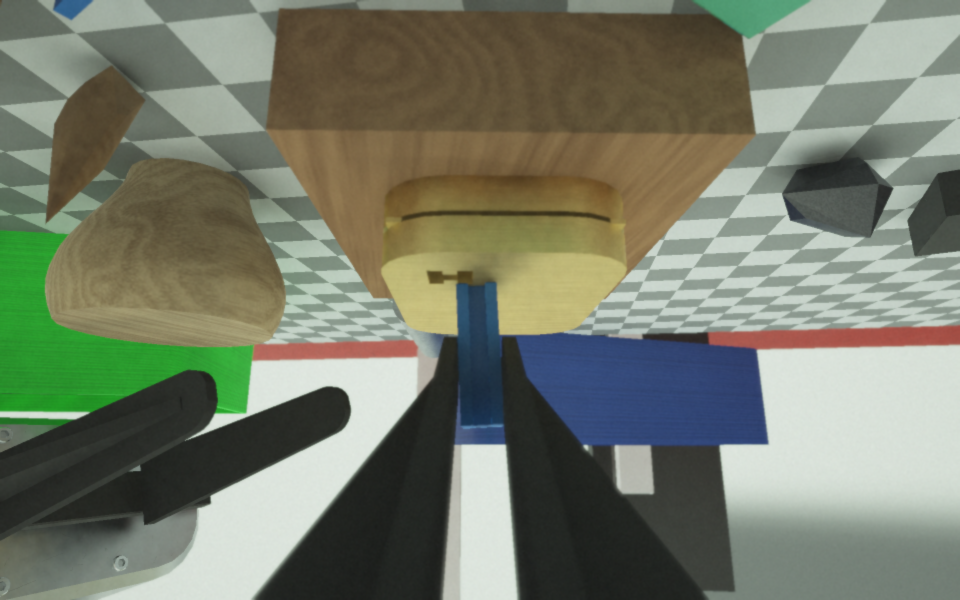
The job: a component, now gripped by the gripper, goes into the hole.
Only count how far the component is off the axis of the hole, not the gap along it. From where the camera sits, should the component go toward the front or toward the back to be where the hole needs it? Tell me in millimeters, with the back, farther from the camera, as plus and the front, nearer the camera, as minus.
-5.9 mm
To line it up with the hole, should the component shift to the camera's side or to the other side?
the camera's side
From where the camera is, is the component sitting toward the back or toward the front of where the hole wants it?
back
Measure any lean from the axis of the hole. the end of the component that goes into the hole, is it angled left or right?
left
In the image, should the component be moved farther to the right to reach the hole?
No
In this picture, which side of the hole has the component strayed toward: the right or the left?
It has strayed toward the right.
